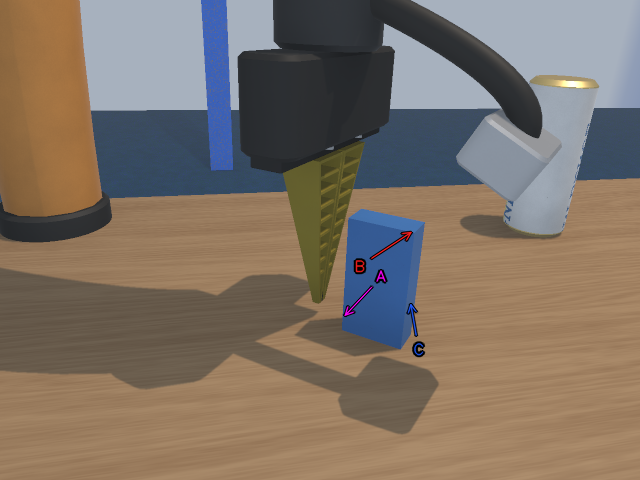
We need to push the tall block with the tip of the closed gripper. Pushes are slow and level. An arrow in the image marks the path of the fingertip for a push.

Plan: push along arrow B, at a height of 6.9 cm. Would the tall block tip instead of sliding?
Yes
